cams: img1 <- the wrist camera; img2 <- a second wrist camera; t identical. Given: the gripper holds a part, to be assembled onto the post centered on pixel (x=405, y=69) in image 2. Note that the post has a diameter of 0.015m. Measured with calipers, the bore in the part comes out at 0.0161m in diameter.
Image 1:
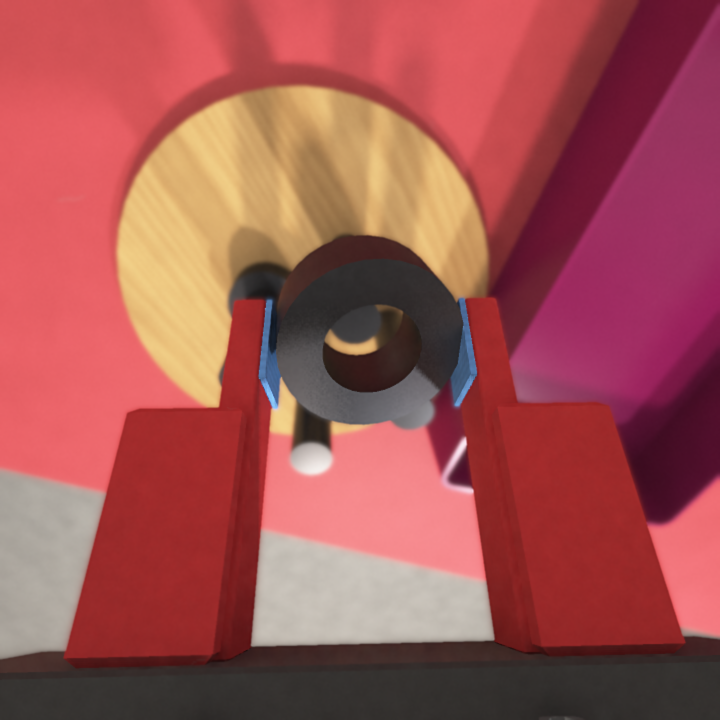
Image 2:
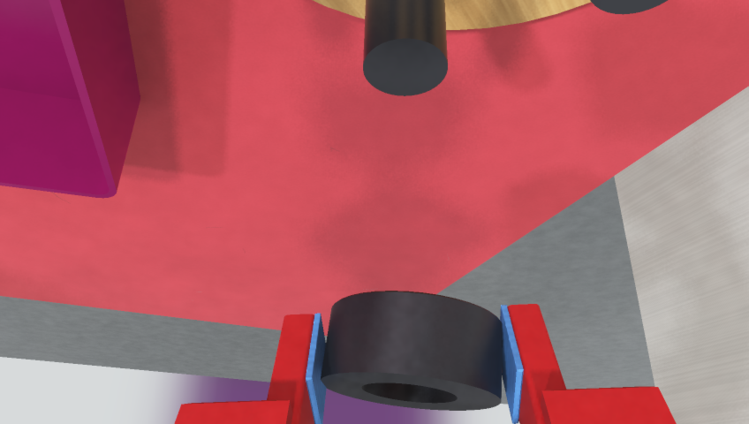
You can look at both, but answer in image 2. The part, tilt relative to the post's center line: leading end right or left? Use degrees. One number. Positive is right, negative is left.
5
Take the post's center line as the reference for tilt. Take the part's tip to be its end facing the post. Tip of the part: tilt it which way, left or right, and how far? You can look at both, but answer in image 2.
5° to the left
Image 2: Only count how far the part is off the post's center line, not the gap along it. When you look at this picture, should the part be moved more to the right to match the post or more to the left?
left
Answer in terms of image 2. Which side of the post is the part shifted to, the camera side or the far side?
The far side, 20.7 mm.
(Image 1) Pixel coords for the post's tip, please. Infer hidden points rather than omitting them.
(355, 321)
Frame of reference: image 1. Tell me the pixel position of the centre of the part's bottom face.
(359, 316)
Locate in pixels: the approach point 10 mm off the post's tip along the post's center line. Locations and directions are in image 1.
(357, 338)
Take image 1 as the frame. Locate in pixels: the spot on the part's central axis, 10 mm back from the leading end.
(369, 343)
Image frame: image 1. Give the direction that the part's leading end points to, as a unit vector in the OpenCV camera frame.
[-0.16, -0.52, 0.84]
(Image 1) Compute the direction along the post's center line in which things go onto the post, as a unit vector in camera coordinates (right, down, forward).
[-0.07, -0.52, 0.85]
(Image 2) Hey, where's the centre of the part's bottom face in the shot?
(415, 319)
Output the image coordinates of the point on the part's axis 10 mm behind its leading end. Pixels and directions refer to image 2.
(410, 376)
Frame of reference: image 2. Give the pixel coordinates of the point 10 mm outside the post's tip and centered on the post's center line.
(405, 114)
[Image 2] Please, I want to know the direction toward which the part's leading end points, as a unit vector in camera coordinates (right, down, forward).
[0.12, -0.89, 0.45]
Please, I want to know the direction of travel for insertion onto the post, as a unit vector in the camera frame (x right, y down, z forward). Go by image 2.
[0.02, -0.89, 0.46]
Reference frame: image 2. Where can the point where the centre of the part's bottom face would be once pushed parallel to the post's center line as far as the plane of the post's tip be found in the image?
(413, 136)
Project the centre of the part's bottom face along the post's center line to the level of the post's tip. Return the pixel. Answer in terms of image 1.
(350, 251)
